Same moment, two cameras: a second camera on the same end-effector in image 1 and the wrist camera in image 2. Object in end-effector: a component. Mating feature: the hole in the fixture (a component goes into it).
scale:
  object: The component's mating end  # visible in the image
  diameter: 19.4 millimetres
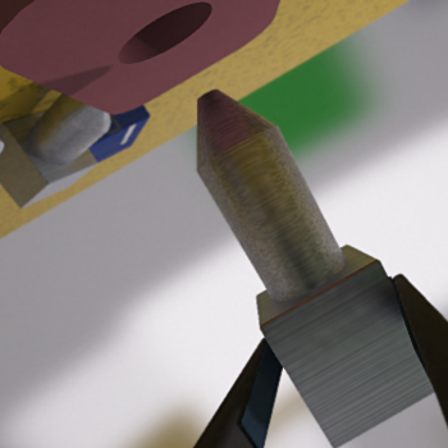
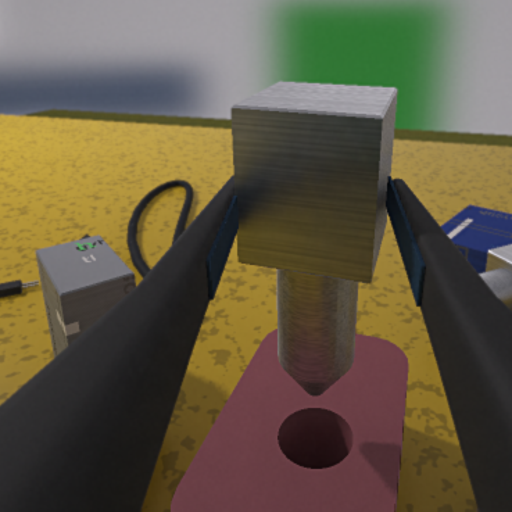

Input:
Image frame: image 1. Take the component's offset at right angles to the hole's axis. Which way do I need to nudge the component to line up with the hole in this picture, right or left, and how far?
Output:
Left, 1 mm

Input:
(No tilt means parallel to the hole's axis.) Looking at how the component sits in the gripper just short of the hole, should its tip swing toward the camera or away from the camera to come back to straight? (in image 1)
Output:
Its tip should swing 4° toward the camera.

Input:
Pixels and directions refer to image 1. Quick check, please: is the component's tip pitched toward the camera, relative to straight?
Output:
No

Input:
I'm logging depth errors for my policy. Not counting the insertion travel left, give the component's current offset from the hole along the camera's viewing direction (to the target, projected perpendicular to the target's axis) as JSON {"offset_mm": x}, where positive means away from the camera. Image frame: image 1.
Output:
{"offset_mm": 4}

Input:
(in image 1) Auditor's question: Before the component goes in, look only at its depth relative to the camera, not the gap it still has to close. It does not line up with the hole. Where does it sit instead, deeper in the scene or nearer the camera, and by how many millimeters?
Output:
Deeper in the scene, 4 mm

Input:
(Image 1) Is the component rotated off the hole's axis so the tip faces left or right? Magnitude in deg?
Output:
Right, 1°

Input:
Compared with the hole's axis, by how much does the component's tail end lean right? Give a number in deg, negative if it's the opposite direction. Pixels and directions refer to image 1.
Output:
-1
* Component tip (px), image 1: (207, 95)
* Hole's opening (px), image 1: (166, 34)
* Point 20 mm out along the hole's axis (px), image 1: (225, 136)
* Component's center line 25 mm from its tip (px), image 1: (269, 206)
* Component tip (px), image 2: (315, 389)
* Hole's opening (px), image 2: (315, 436)
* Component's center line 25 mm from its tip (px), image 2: (316, 309)
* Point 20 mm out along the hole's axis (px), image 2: (316, 372)
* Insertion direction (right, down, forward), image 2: [0.00, 0.96, 0.30]
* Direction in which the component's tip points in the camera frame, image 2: [-0.01, 0.93, 0.36]
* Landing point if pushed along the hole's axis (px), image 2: (314, 424)
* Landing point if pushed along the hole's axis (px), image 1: (173, 37)
